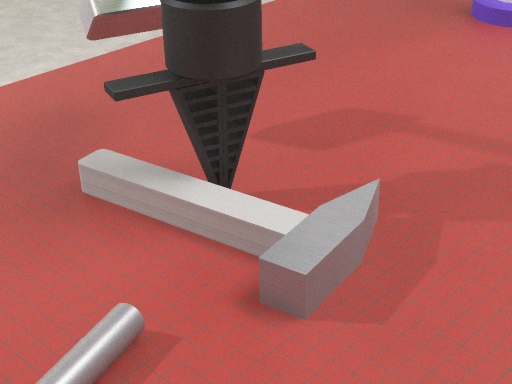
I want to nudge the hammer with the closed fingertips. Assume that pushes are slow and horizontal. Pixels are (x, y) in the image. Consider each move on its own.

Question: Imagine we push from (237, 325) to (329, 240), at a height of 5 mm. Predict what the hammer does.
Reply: It slides along with almost no turn.

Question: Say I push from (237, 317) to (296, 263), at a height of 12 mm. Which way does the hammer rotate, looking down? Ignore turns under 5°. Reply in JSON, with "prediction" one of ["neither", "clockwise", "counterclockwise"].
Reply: {"prediction": "neither"}

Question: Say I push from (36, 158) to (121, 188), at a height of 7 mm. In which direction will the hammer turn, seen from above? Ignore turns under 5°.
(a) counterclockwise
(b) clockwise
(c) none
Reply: c

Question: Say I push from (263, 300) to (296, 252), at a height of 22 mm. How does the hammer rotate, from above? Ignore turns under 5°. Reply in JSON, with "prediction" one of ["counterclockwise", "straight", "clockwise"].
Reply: {"prediction": "straight"}
